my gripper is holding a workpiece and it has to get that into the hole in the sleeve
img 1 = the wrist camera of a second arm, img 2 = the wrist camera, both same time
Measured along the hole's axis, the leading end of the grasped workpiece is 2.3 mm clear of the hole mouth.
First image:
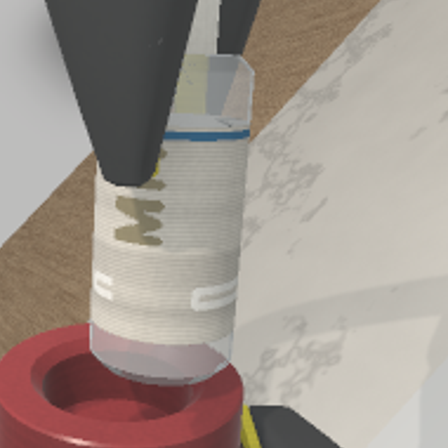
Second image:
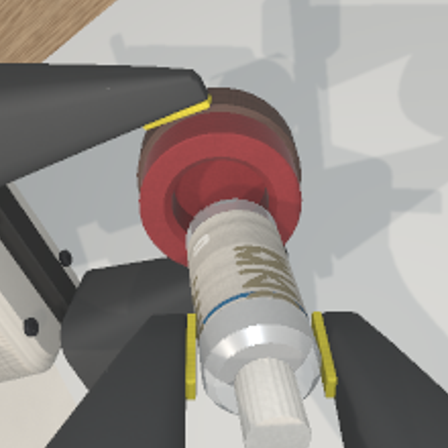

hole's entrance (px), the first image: [116, 374]
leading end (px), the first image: [158, 361]
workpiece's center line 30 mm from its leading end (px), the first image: [171, 158]
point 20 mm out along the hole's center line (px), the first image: [120, 246]
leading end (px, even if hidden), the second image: [230, 233]
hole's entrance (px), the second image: [220, 207]
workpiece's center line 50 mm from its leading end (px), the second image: [270, 407]
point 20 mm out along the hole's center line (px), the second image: [223, 260]
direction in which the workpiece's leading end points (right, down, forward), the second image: [-0.10, -0.42, 0.90]
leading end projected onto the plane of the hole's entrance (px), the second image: [230, 228]
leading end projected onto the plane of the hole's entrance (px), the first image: [158, 375]
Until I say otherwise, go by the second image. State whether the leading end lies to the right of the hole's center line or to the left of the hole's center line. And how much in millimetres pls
right, 2 mm
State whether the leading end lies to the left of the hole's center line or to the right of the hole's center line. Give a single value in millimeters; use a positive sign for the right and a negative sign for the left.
2
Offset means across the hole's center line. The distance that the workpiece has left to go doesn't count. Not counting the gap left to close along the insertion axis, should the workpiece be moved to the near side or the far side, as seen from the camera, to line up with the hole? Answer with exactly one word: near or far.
near
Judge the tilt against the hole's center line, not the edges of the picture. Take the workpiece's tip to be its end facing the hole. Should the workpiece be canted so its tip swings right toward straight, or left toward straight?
Right
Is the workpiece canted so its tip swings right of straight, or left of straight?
Left
